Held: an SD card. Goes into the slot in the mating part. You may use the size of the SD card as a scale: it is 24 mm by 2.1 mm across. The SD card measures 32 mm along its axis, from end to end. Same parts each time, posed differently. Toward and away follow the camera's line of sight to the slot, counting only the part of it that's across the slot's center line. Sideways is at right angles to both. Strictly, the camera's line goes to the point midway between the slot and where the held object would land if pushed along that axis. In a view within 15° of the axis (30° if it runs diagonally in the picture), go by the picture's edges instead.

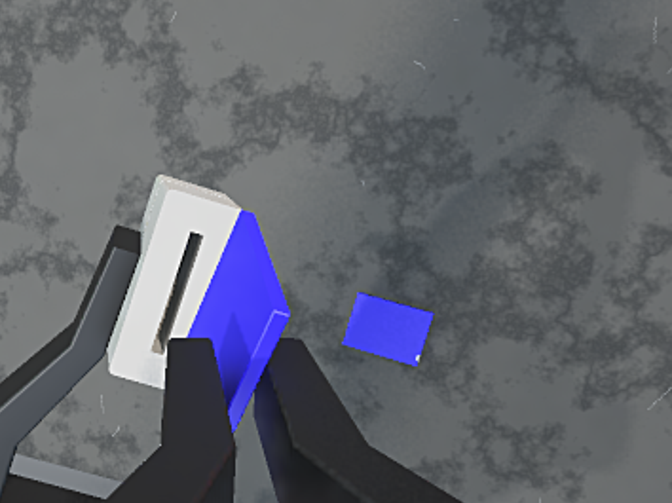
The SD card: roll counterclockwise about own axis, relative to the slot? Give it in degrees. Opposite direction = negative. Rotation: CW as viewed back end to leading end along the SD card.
-1
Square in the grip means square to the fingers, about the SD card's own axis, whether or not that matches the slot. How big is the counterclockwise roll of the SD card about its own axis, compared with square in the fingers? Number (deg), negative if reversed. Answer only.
-19
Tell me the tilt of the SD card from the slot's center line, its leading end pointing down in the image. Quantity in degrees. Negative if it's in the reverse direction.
-13
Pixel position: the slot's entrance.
(176, 294)
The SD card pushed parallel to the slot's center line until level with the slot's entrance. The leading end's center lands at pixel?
(193, 242)
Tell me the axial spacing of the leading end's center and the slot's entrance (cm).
3.10

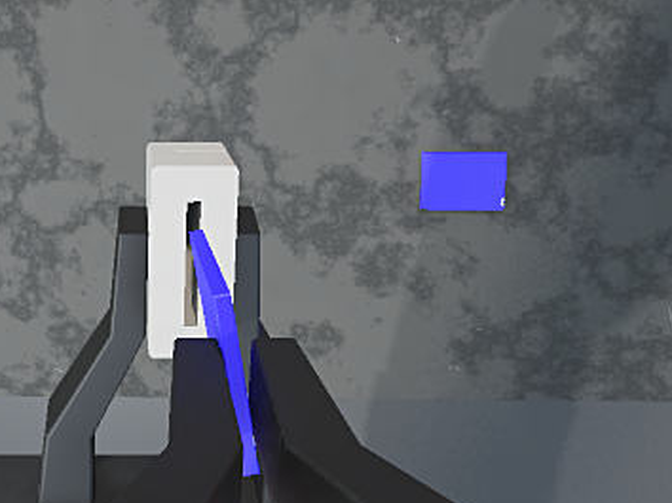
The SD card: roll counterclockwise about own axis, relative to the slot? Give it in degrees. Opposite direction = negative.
11
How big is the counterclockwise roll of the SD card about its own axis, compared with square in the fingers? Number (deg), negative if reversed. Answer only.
11
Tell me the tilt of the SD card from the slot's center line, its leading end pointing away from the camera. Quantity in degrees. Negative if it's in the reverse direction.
2
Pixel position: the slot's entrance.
(192, 265)
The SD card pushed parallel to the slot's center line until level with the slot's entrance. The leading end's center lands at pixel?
(193, 250)
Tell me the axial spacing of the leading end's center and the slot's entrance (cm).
2.81

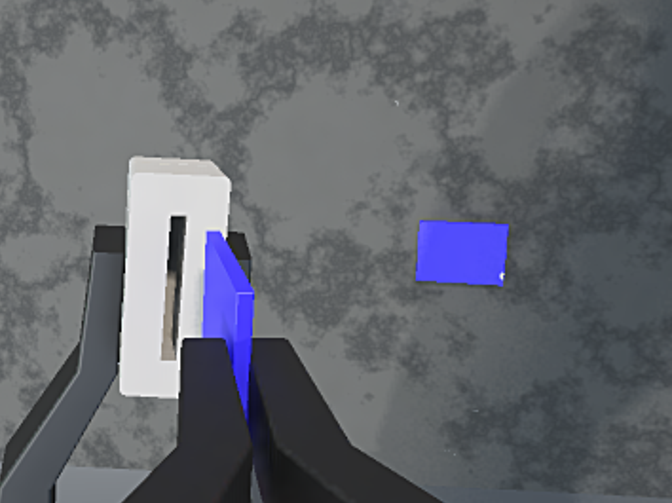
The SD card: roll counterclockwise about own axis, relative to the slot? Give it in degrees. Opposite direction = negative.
3
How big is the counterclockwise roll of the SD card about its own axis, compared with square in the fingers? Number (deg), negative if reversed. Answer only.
-1
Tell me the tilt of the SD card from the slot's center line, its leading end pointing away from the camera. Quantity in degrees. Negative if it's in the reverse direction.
-2
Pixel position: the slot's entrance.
(173, 289)
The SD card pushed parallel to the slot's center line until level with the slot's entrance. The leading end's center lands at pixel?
(205, 292)
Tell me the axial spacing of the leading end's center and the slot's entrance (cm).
0.75

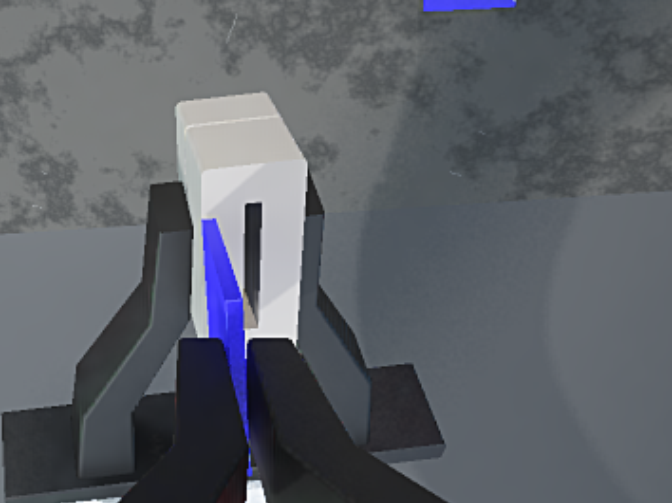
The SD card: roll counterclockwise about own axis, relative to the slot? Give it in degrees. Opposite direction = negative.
1
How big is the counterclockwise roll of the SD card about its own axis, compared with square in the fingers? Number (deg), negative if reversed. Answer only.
5
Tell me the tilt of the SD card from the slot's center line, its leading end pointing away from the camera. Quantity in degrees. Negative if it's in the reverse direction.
16
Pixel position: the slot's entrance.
(252, 269)
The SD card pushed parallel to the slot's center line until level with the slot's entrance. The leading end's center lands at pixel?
(208, 278)
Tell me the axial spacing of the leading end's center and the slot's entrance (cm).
0.39

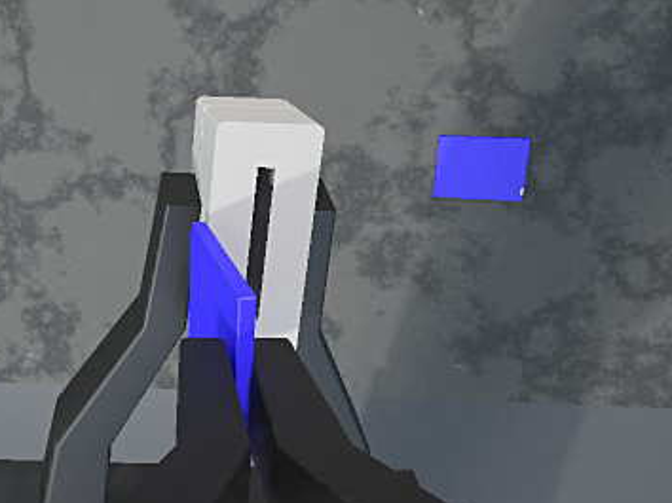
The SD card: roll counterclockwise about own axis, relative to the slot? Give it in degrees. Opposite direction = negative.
3
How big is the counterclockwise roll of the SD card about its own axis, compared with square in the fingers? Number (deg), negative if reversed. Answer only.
0
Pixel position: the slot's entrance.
(257, 246)
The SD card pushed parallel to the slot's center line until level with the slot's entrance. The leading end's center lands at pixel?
(195, 295)
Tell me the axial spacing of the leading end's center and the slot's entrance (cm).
0.03

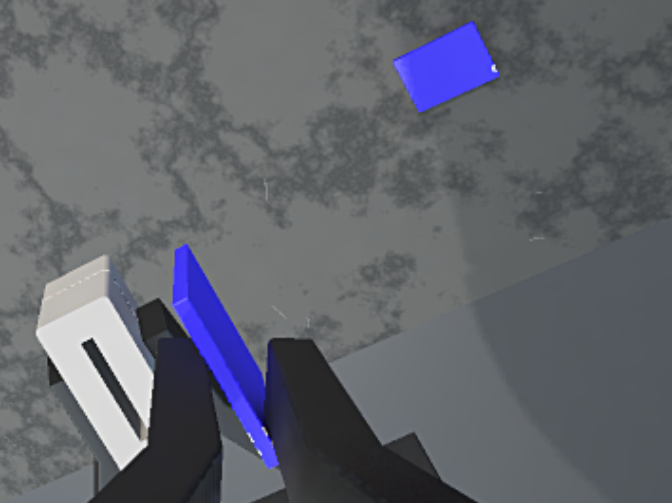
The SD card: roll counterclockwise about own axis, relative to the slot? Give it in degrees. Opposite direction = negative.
2
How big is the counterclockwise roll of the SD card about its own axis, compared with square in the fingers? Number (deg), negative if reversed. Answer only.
30
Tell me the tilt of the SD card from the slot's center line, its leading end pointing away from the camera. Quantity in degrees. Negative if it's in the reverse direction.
8
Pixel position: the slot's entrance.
(117, 391)
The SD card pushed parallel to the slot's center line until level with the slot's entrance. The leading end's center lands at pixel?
(204, 255)
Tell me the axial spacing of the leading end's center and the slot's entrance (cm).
2.61
